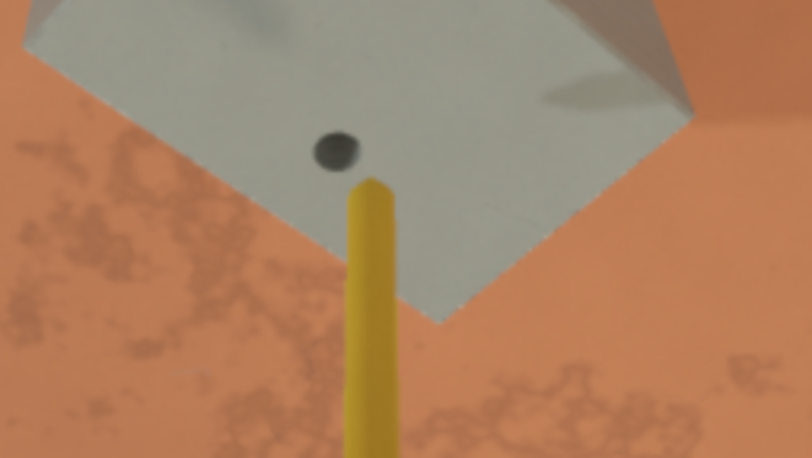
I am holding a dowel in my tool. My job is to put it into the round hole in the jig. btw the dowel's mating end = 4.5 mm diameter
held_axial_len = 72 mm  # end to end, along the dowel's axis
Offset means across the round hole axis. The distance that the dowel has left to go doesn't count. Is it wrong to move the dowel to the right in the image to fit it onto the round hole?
Yes
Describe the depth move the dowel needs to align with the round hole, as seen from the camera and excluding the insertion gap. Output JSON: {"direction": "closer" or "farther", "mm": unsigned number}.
{"direction": "farther", "mm": 4}
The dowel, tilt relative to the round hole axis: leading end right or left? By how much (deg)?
3° right
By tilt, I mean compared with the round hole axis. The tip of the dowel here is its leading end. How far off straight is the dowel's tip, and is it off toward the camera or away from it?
2°, toward the camera
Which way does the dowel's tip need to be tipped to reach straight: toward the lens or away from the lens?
Away from the lens, by 2°.
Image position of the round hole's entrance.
(337, 152)
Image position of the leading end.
(371, 181)
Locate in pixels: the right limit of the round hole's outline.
(361, 150)
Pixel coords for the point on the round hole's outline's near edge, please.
(335, 132)
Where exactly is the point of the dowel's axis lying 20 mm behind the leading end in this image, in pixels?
(371, 329)
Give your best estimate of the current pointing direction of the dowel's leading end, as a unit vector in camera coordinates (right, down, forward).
[-0.01, -0.66, 0.75]
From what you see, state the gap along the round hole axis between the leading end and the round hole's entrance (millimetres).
10
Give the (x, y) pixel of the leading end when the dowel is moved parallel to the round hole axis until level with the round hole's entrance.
(365, 120)
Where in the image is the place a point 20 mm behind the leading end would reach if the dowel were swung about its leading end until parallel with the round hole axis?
(384, 322)
